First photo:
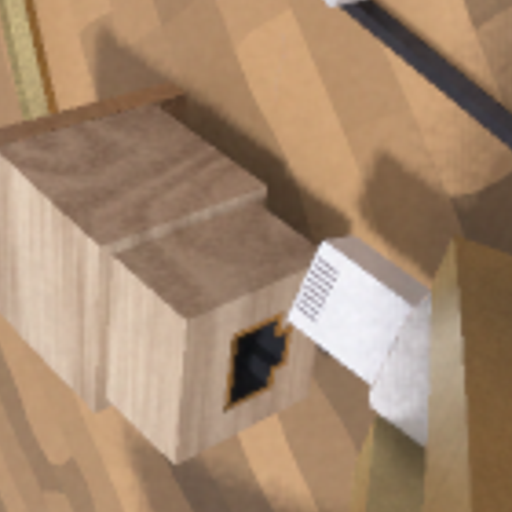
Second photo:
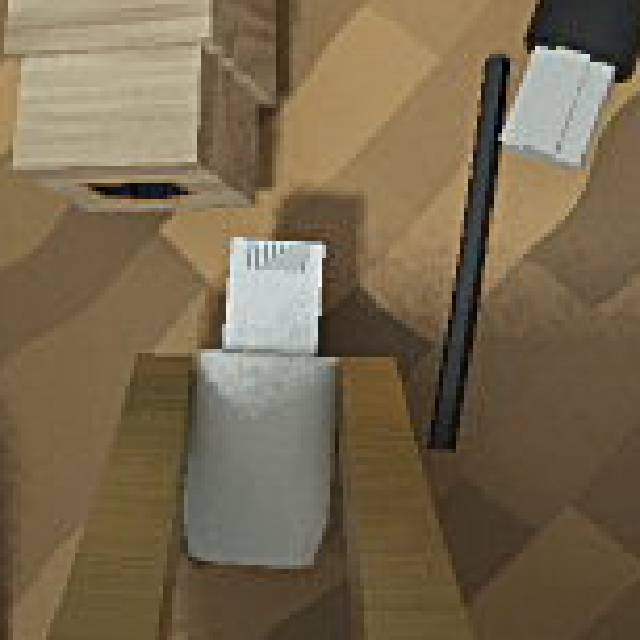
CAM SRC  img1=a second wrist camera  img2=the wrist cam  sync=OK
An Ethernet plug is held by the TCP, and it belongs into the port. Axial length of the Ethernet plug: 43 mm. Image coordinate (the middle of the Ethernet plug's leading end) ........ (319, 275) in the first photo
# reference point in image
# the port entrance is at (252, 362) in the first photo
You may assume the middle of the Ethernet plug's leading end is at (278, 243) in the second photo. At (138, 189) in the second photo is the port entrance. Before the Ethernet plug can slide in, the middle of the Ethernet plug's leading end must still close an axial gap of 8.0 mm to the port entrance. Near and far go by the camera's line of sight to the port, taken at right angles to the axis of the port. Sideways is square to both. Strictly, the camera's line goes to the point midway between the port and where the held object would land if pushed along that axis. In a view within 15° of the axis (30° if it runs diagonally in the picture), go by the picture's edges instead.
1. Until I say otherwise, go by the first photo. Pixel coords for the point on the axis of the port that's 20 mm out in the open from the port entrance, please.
(357, 447)
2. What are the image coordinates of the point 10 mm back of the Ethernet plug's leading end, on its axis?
(379, 321)
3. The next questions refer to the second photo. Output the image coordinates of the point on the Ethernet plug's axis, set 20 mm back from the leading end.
(265, 391)
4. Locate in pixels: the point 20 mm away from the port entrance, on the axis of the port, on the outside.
(131, 331)
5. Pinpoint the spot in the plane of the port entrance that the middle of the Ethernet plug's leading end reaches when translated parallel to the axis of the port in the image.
(278, 185)
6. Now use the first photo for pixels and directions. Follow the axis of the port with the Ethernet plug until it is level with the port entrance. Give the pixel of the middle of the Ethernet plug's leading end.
(276, 244)
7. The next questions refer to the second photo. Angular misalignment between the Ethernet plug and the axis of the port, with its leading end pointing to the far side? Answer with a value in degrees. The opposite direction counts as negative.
-6
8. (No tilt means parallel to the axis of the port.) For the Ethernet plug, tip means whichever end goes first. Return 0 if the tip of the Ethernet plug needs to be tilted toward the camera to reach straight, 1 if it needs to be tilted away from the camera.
1
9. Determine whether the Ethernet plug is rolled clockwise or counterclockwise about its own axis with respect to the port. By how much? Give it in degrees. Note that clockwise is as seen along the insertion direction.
17° clockwise
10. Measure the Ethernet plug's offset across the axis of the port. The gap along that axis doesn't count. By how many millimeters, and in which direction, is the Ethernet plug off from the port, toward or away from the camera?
5.1 mm toward the camera
